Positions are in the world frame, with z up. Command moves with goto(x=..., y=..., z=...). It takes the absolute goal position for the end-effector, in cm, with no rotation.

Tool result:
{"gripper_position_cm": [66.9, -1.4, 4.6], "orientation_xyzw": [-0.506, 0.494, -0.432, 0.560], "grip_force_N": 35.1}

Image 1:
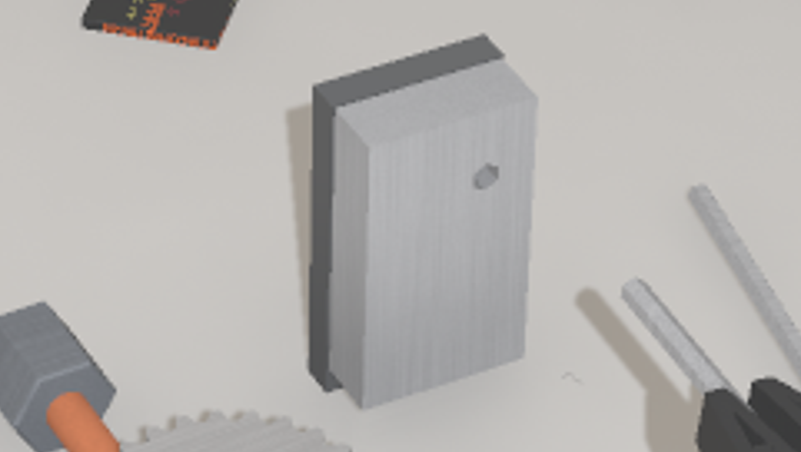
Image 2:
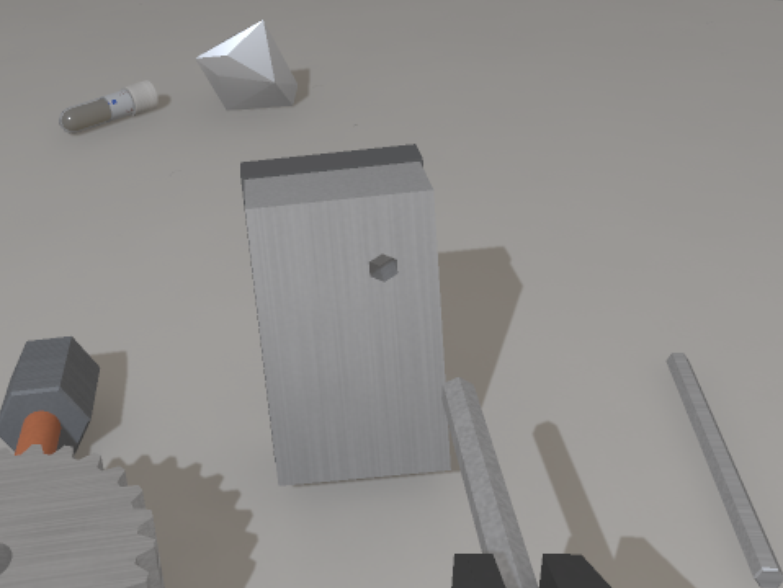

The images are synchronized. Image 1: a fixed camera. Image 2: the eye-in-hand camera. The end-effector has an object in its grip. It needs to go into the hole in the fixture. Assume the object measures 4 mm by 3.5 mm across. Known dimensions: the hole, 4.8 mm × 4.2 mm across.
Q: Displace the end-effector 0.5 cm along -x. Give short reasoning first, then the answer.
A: Now at [66.9, -1.4, 4.6]
Move by [-0.5, 0.0, 0.0]
x: 66.9 - 0.5 = 66.4
y: -1.4 + 0.0 = -1.4
z: 4.6 + 0.0 = 4.6
So: goto(x=66.4, y=-1.4, z=4.6)
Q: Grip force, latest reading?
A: 35.1 N
